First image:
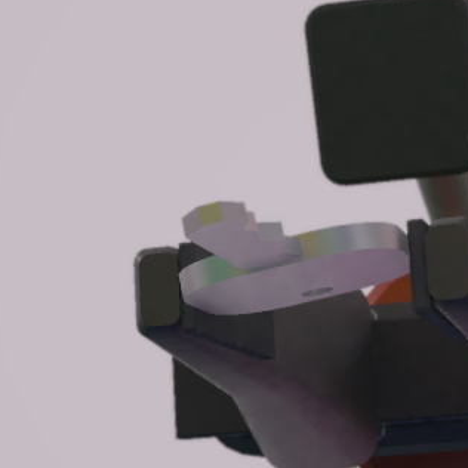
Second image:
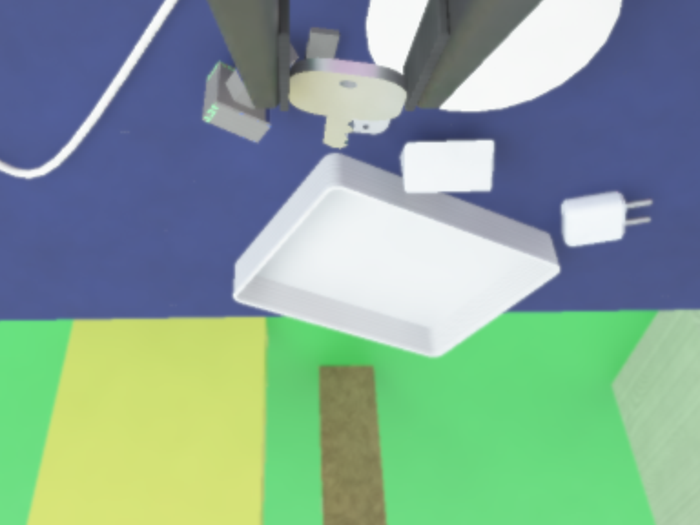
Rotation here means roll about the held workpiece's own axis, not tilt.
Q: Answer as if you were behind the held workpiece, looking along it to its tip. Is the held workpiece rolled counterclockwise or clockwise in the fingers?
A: clockwise
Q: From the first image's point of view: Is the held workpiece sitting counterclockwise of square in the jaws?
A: yes
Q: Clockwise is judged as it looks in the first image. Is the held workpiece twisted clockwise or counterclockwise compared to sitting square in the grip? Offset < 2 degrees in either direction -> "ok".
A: counterclockwise
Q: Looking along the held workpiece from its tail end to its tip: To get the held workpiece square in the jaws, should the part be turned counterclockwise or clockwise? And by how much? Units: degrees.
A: counterclockwise, 8 degrees
